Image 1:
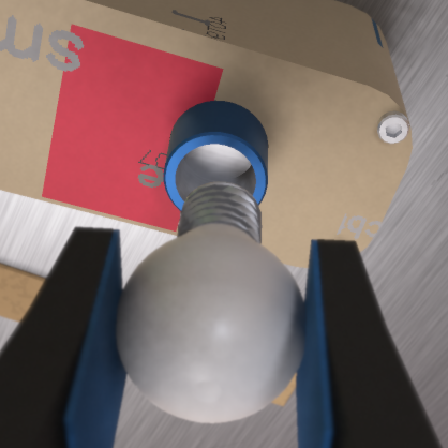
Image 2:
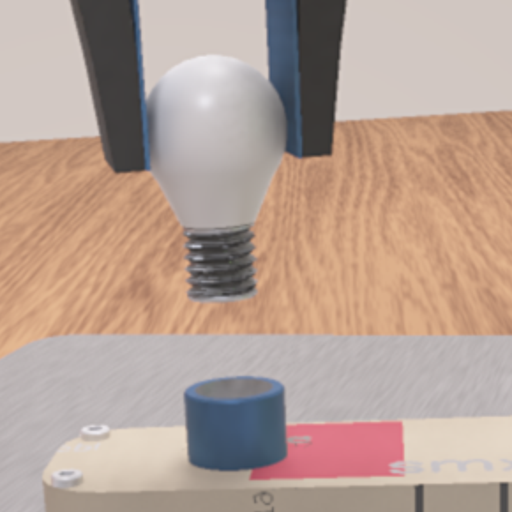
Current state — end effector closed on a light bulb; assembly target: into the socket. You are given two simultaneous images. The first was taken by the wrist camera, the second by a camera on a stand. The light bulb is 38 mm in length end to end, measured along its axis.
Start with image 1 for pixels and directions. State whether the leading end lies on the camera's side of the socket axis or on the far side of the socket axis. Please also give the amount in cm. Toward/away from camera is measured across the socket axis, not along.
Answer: 0.37 cm to the camera's side
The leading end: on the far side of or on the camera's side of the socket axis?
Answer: Camera's side
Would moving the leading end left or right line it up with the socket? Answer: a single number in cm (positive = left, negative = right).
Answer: 0.13
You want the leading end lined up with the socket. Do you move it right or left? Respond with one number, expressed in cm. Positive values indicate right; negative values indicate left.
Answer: -0.13
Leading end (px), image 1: (221, 215)
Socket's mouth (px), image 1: (215, 181)
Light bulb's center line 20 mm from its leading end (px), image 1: (214, 297)
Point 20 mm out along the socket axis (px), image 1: (209, 248)
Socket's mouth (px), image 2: (233, 388)
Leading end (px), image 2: (222, 296)
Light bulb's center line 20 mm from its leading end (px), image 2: (215, 172)
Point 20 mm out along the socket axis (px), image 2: (227, 270)
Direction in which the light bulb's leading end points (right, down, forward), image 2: [0.07, 0.95, 0.31]
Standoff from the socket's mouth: 1.65 cm
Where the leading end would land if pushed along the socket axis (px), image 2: (228, 394)
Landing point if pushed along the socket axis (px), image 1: (225, 161)
